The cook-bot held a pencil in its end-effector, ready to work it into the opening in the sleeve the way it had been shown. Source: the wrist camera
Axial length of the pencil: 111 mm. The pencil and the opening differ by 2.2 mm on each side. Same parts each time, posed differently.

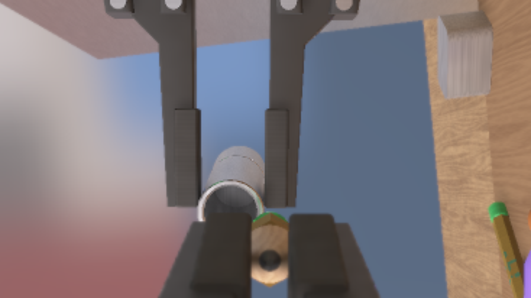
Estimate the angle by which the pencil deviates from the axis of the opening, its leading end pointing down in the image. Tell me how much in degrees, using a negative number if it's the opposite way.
11

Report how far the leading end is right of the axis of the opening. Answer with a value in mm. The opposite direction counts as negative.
11.1

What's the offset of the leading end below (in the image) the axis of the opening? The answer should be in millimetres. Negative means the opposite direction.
2.0

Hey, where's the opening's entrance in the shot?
(230, 212)

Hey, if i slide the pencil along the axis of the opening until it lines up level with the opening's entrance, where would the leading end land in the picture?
(270, 220)

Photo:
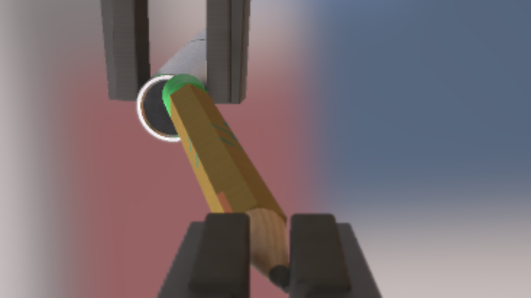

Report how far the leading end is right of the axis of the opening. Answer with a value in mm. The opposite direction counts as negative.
6.6

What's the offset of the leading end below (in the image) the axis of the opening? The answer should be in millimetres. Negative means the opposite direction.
-7.5

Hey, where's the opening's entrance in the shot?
(170, 108)

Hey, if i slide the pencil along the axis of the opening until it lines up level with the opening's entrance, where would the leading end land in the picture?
(193, 82)

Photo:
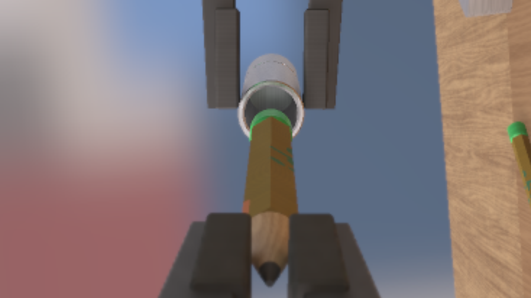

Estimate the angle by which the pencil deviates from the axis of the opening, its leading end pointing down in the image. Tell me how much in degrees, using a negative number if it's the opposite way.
0

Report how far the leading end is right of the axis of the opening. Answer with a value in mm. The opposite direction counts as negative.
0.0

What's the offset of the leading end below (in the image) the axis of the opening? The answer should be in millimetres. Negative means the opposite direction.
0.0

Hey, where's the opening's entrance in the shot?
(271, 114)

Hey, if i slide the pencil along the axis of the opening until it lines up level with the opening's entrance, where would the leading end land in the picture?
(271, 114)
